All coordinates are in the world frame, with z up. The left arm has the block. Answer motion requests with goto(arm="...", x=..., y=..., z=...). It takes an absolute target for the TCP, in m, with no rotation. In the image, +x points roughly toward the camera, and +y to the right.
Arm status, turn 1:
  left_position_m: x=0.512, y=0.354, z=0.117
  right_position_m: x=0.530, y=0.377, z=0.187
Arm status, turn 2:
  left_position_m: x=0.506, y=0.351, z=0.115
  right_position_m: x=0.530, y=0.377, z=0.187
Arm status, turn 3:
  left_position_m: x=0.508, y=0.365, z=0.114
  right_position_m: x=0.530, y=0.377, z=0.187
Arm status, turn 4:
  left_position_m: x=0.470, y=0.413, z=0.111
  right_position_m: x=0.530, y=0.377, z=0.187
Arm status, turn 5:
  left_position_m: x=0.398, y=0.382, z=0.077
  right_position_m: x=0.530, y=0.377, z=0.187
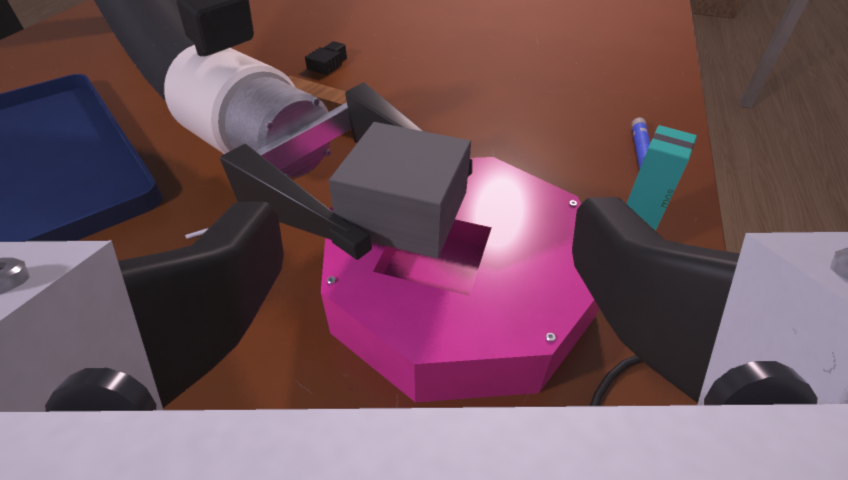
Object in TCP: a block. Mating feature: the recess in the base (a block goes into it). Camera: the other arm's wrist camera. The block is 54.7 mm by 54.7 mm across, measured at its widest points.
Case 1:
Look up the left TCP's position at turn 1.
x=0.512, y=0.354, z=0.117
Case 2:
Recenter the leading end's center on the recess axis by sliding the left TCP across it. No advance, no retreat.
goto(arm="left", x=0.400, y=0.399, z=0.077)
